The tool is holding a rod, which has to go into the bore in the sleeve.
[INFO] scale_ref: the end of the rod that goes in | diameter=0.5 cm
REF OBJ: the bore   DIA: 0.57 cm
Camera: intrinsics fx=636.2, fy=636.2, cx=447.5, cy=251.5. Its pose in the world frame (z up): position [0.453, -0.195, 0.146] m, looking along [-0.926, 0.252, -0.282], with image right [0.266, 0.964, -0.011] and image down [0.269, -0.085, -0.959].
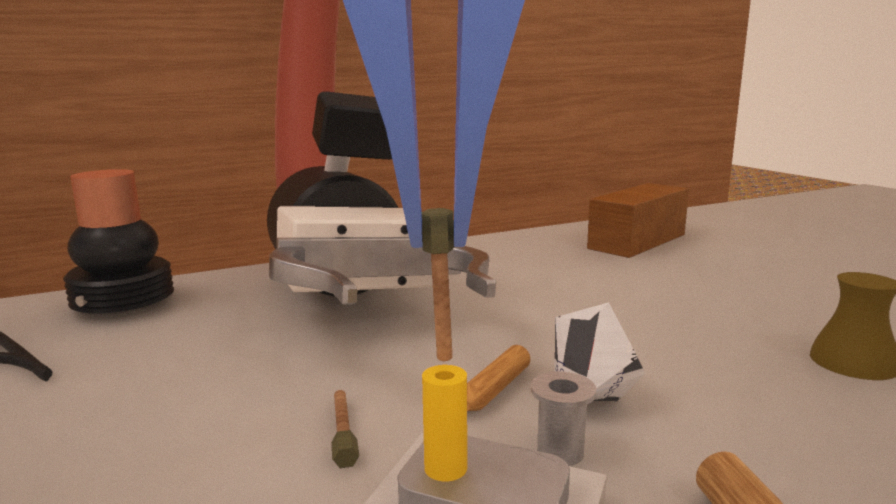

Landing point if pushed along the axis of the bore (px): [444, 359]
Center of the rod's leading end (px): [444, 358]
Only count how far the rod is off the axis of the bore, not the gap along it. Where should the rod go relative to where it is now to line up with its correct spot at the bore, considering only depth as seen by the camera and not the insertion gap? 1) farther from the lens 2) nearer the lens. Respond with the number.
2
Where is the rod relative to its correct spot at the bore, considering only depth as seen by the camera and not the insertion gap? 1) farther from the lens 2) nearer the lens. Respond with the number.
1
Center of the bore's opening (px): [444, 374]
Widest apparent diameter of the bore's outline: 19 px
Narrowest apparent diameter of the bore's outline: 9 px
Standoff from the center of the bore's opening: 0 mm
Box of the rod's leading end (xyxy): [436, 354, 452, 361]
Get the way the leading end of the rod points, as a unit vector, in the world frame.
[0.01, 0.04, -1.00]
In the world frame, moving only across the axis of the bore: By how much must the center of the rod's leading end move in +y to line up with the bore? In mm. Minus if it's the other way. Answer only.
-3
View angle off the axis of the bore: 63 degrees
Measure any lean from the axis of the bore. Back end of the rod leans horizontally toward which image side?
Left
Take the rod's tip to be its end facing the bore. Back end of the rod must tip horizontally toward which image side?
Right
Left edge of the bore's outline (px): [434, 375]
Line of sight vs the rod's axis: 64 degrees
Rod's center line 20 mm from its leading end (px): [441, 298]
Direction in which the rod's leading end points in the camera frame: [0.05, 0.96, 0.28]
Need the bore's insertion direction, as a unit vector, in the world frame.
[0.00, 0.00, -1.00]
